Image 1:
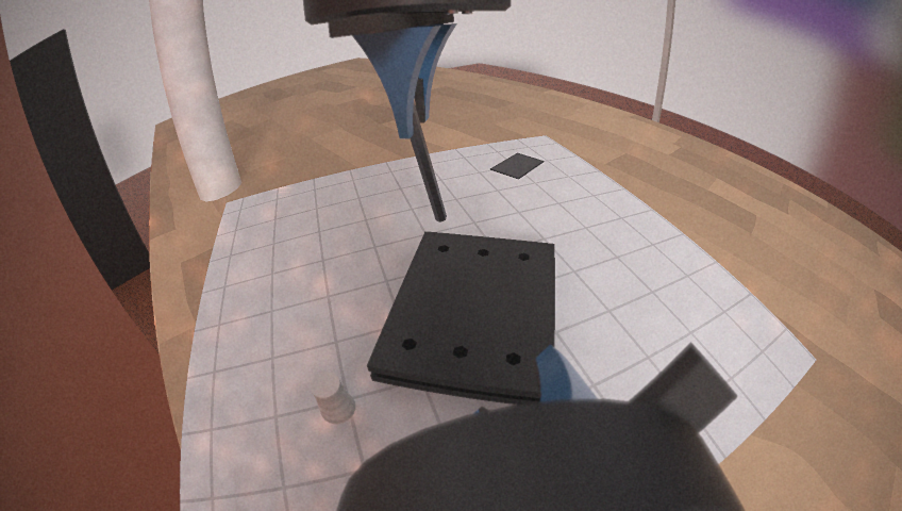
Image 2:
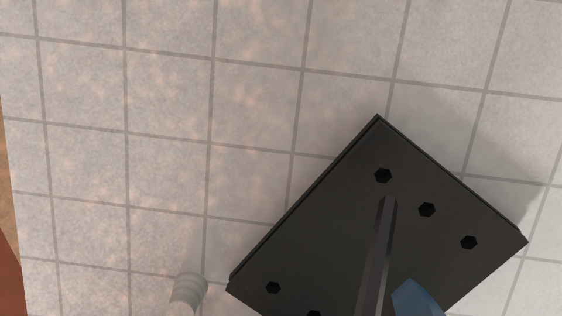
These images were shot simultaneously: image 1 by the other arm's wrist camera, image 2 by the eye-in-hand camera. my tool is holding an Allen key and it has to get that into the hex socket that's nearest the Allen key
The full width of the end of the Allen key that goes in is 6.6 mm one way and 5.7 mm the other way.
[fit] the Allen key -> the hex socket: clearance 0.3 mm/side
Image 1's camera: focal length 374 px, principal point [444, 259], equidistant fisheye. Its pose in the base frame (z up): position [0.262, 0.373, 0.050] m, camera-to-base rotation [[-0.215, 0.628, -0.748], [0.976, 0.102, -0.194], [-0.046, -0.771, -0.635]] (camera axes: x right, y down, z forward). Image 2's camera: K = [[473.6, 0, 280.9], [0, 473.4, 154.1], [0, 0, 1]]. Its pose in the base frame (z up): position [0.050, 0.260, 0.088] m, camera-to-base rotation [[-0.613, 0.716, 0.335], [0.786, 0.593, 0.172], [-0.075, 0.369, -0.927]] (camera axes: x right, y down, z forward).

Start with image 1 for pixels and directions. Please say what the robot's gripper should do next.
Swing the Allen key's rear end 10 degrees right and 10 degrees away from the camera, pivoting on its tip. Move the Allen key 1 mm away from the camera. Then slide it straight in.
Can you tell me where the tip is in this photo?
[441, 218]
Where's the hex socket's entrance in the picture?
[443, 248]
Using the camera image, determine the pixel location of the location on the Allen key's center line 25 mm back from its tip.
[431, 184]
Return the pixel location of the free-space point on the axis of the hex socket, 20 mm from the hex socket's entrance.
[441, 220]
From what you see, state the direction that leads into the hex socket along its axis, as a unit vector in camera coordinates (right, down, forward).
[0.05, 0.77, 0.63]
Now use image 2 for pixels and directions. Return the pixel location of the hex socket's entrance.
[383, 175]
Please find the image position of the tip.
[389, 202]
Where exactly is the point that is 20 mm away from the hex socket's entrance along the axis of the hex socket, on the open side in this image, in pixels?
[389, 198]
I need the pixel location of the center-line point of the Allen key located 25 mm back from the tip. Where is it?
[381, 244]
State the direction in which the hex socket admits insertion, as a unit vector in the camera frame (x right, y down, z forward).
[0.08, -0.37, 0.93]
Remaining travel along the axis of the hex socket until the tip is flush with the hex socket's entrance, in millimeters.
22 mm
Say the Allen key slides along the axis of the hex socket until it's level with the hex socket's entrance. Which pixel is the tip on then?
[381, 176]
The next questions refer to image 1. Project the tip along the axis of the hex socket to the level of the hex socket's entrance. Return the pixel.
[443, 249]
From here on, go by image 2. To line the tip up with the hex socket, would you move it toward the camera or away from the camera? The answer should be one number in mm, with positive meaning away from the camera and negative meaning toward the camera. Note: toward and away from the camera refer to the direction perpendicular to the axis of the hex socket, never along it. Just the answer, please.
0
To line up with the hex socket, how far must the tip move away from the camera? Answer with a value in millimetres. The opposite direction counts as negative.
0
